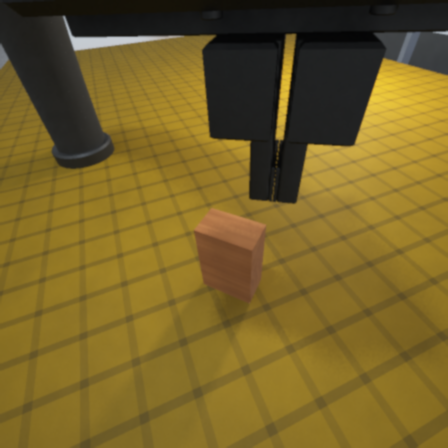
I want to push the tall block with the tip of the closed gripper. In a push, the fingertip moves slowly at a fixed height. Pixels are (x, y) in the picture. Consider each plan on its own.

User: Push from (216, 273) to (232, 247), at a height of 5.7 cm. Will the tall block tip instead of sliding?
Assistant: Yes.

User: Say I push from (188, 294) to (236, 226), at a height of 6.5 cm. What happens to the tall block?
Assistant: It starts to tip over.

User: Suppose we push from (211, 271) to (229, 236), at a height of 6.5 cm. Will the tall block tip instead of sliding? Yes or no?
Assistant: Yes

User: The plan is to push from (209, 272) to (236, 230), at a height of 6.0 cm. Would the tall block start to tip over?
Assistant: Yes
